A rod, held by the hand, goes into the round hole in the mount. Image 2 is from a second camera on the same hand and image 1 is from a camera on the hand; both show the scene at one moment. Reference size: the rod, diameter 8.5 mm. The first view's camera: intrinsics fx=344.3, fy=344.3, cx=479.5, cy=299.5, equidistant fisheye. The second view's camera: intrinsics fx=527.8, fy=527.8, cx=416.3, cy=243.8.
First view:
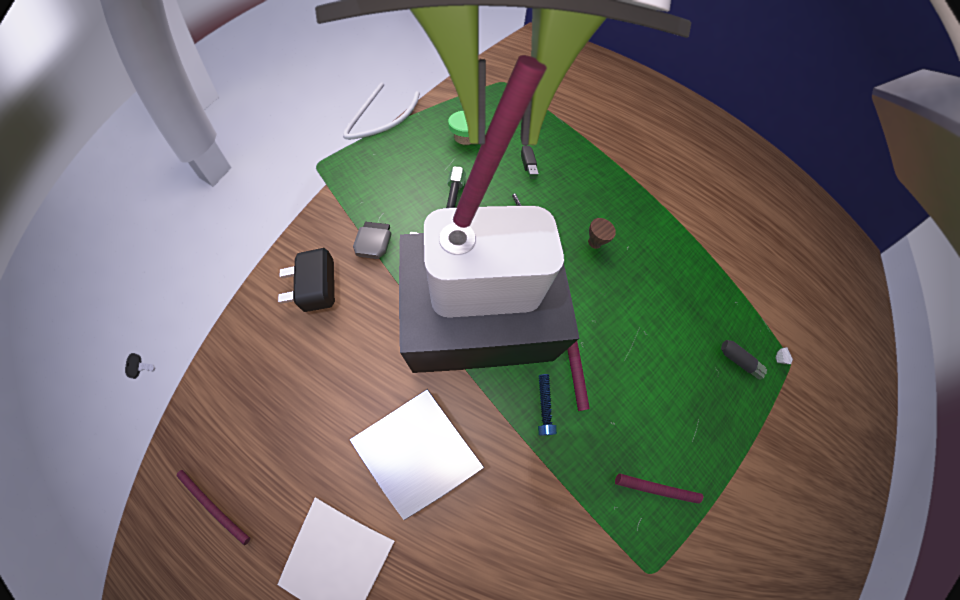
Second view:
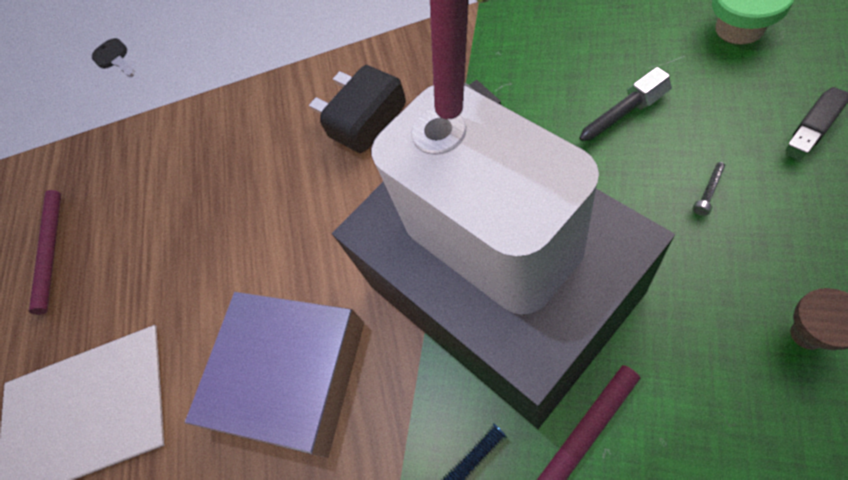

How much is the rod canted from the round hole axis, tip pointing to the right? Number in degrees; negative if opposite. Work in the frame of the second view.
-7
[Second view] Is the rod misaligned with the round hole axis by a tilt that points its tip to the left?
yes
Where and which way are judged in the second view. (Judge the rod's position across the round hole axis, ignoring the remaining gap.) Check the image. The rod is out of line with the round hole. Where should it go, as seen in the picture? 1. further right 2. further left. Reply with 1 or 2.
2
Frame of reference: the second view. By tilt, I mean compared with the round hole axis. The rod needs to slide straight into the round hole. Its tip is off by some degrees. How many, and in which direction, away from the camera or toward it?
11 degrees, away from the camera.
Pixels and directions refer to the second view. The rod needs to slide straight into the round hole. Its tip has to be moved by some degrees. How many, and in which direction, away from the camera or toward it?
11 degrees, toward the camera.
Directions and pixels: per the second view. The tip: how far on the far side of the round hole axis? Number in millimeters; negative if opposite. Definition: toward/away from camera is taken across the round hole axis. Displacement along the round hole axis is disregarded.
0.8
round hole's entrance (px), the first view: (457, 237)
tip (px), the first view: (462, 220)
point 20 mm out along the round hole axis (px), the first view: (458, 210)
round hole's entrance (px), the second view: (438, 128)
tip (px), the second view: (448, 106)
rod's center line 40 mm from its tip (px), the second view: (449, 7)
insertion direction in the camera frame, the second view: [0.20, 0.44, 0.87]
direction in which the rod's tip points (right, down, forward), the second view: [0.06, 0.30, 0.95]
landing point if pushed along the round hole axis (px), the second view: (452, 123)
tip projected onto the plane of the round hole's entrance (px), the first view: (461, 229)
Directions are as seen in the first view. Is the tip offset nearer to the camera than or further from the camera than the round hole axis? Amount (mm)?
further, 4.3 mm
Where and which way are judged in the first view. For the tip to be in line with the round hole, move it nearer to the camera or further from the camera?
nearer
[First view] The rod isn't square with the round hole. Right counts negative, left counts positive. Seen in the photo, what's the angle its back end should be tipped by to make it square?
13°
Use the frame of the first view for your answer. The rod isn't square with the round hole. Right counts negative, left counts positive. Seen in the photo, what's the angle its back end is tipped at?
-13°
